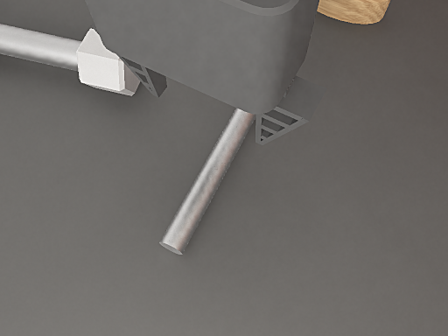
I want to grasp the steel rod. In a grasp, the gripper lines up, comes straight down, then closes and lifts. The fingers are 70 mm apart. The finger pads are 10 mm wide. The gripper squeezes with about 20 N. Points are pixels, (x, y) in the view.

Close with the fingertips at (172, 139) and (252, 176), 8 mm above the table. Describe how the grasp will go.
It's held firmly, and lifts cleanly.
